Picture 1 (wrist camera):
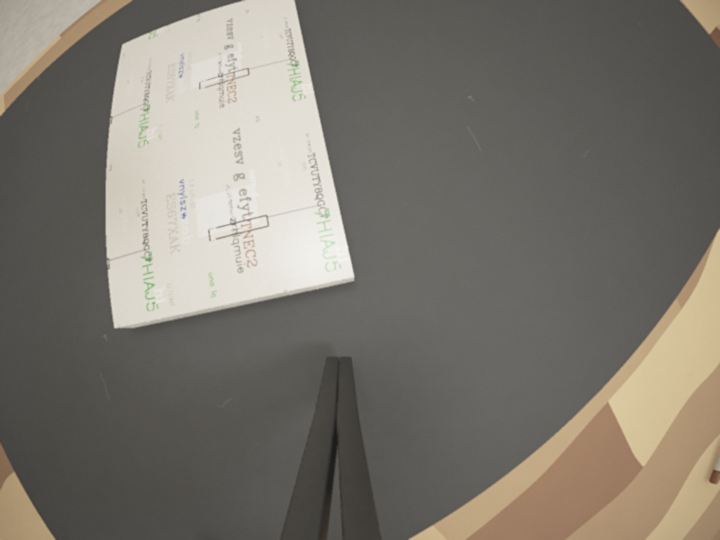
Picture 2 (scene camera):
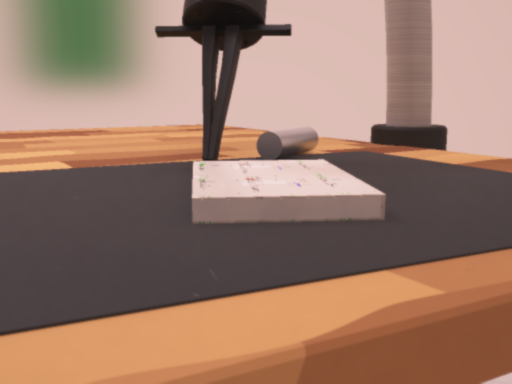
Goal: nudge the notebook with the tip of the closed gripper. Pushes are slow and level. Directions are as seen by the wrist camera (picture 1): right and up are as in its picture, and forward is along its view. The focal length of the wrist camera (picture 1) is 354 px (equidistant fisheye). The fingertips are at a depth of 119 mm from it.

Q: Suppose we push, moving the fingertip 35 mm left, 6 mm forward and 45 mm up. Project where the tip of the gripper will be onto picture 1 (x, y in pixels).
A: (244, 246)

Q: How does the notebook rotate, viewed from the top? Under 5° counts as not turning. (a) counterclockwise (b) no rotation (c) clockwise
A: b
